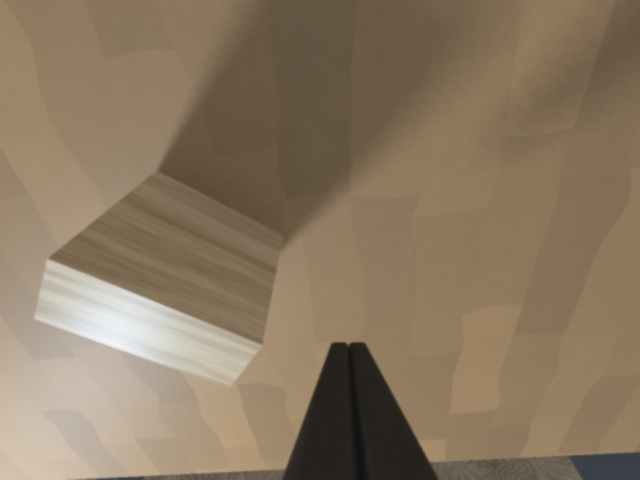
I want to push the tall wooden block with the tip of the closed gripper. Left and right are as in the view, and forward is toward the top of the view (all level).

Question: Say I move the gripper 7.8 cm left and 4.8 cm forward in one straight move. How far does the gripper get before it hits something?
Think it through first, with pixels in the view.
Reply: Path of the gripper's tip: [347, 352] to [93, 243]
Height above the table: 5.3 cm to 5.3 cm
After 2.2 cm, a finger hits the tall wooden block at [260, 346].
Answer: About 2.2 cm

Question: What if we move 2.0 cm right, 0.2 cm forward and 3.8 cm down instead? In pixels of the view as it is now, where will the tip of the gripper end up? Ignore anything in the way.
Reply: [385, 283]

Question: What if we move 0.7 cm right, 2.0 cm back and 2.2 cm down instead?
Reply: [358, 342]

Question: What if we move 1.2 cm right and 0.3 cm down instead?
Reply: [378, 346]
